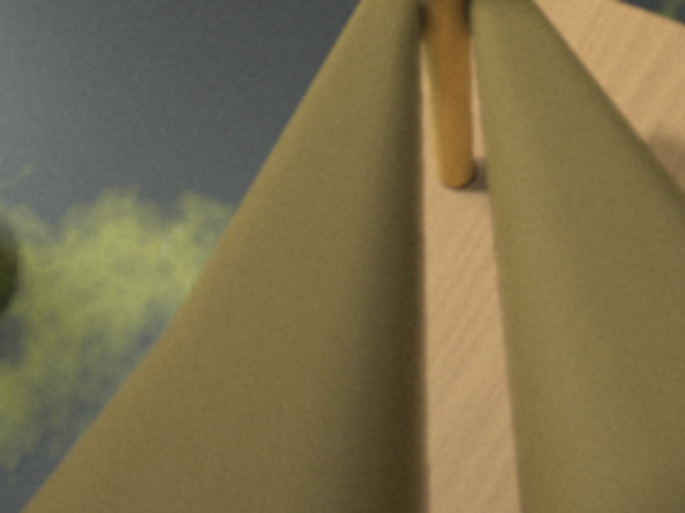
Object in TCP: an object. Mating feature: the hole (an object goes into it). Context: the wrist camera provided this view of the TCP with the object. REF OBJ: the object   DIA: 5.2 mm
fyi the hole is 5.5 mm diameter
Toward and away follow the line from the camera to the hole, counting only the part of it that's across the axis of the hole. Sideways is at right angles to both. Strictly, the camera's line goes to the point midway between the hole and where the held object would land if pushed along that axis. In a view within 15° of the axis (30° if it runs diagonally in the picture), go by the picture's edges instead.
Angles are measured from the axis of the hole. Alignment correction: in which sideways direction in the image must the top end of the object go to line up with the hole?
Left
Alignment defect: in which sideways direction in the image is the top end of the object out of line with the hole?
Right
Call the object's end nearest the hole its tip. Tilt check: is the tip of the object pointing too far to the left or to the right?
left
